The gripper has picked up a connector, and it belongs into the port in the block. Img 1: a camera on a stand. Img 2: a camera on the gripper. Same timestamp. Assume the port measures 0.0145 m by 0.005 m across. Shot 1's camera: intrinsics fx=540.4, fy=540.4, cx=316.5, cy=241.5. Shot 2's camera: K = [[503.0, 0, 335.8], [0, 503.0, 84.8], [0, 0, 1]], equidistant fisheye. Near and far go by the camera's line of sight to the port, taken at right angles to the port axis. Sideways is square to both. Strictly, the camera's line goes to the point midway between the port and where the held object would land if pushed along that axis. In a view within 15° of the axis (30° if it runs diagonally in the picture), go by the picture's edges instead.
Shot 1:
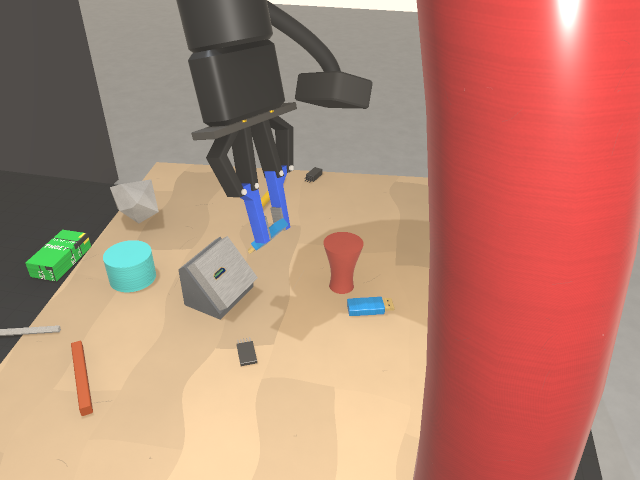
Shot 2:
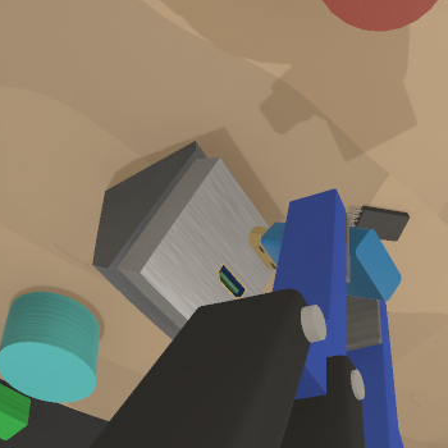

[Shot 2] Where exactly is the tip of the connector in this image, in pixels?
x=262, y=250

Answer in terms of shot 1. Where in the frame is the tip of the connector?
x=252, y=249

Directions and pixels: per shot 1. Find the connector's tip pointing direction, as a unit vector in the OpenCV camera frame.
[-0.65, 0.51, 0.56]

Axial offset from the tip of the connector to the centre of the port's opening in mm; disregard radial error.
28.3 mm

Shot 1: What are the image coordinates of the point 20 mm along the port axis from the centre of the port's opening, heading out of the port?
x=232, y=266

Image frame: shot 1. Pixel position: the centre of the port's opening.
x=219, y=272

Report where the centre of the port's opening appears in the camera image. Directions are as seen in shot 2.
x=231, y=283

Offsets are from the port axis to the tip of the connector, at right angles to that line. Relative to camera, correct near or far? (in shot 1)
Near

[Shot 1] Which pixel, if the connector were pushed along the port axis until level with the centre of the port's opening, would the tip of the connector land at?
x=233, y=258

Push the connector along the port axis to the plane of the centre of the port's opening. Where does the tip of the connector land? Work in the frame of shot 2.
x=192, y=243

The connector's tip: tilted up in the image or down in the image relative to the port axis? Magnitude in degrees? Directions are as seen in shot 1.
Down, 11°

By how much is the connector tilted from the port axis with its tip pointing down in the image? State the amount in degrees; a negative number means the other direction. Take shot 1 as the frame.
11

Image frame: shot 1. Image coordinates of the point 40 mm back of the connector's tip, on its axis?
x=280, y=225

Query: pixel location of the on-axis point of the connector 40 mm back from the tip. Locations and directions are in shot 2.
x=375, y=265

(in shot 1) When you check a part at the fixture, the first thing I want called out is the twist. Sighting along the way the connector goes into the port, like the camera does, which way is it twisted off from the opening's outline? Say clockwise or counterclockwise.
clockwise

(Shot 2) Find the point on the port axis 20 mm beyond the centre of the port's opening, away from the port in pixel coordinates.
x=278, y=289

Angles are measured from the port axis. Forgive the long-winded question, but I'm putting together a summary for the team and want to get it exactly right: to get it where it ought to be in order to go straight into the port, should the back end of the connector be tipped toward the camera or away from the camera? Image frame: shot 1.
Toward

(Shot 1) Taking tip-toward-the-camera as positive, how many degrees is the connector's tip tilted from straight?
7 degrees

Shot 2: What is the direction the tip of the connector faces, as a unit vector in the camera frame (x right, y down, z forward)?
[-0.71, 0.15, 0.68]
